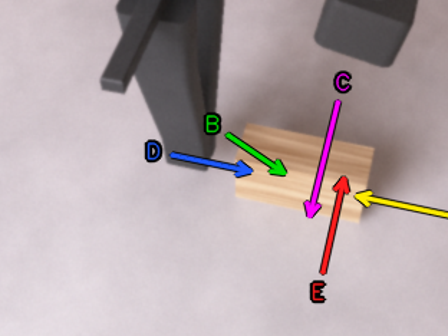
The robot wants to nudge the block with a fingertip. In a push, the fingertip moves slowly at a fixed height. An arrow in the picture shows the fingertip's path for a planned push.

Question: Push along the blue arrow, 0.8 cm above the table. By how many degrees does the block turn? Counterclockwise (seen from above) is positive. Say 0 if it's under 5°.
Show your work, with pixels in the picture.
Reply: The push goes from (172, 155) to (249, 171).
In the picture, it goes mostly right.
The center of mass is at (303, 173). Projected to the push's height, it's at (302, 182).
The push's line passes through the center of mass.
Pushing right, through the center of mass, slides it with almost no turn.
Answer: 0
